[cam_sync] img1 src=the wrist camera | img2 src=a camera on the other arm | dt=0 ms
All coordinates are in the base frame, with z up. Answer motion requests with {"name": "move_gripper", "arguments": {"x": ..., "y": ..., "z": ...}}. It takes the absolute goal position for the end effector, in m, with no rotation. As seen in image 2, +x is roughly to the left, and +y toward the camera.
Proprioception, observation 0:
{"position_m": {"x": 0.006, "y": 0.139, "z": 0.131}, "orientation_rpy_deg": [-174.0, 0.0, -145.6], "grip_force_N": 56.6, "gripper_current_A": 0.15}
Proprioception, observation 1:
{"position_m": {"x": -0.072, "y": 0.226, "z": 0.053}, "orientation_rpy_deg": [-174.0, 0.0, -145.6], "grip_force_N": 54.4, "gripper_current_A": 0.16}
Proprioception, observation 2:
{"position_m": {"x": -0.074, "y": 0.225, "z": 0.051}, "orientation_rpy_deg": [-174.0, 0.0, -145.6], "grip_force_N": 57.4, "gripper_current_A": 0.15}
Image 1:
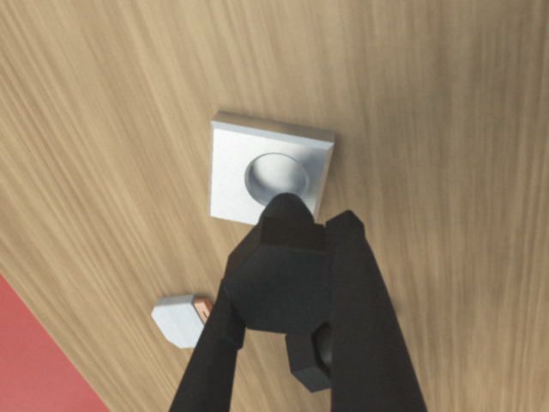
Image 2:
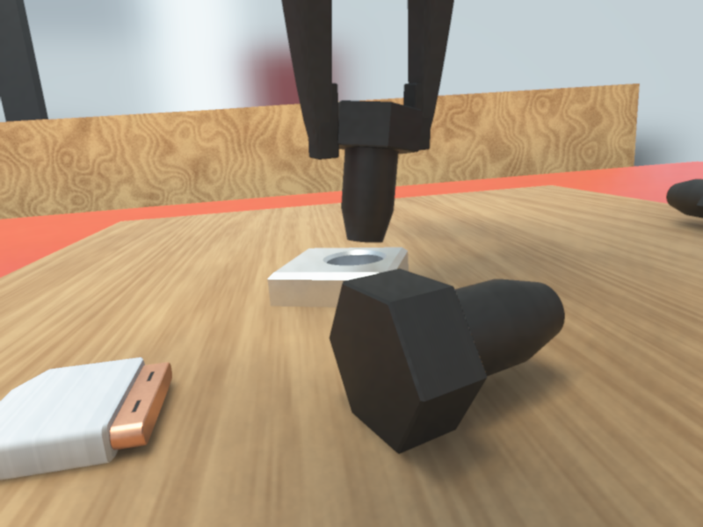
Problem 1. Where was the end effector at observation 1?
{"x": -0.072, "y": 0.226, "z": 0.053}
